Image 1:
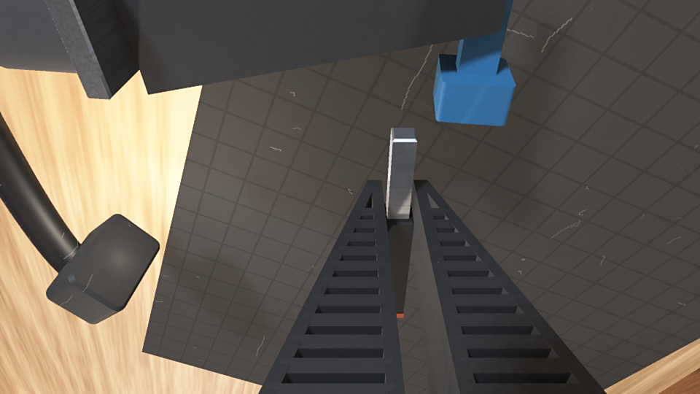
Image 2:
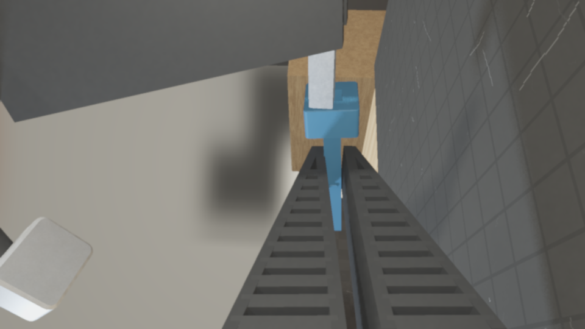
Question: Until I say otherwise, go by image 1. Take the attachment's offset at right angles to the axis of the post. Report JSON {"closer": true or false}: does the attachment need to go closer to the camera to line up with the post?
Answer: {"closer": true}
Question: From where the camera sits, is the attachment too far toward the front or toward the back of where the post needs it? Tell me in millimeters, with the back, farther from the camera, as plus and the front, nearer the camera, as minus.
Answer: +5 mm
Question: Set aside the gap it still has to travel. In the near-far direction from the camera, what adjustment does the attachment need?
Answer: Move it nearer the camera.
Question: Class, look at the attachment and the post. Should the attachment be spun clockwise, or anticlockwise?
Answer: anticlockwise
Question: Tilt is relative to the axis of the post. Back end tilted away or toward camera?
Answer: away
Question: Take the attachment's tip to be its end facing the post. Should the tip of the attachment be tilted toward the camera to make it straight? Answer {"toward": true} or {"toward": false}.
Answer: {"toward": false}
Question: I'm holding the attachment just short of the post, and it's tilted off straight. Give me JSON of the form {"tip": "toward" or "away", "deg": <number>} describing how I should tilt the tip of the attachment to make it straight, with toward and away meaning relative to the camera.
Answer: {"tip": "away", "deg": 2.6}
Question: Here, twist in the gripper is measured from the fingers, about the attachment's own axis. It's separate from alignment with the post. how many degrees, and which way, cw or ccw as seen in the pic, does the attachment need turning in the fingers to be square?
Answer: 4.4° cw
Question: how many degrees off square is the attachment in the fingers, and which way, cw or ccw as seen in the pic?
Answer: 4.4° ccw
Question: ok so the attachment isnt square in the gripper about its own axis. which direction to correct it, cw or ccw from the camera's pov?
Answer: cw
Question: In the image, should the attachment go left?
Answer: Yes
